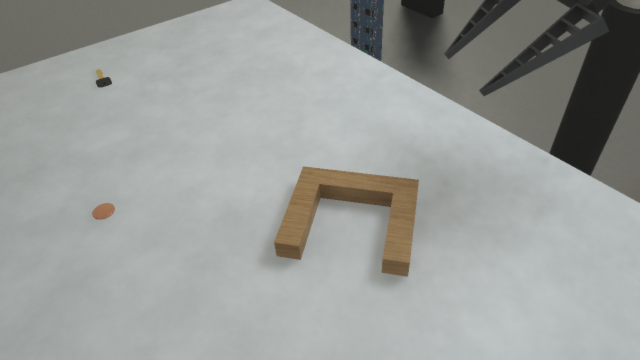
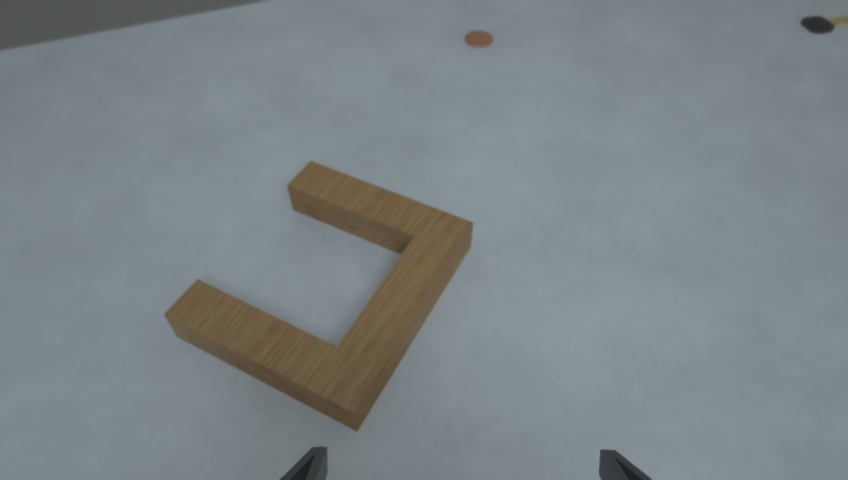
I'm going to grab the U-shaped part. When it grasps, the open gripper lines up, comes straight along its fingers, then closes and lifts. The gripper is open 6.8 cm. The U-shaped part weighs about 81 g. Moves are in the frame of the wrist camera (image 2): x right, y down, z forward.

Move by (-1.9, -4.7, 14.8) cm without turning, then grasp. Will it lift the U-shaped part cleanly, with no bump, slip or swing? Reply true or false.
false

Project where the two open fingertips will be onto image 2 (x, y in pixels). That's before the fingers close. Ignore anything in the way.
(336, 256) and (473, 257)
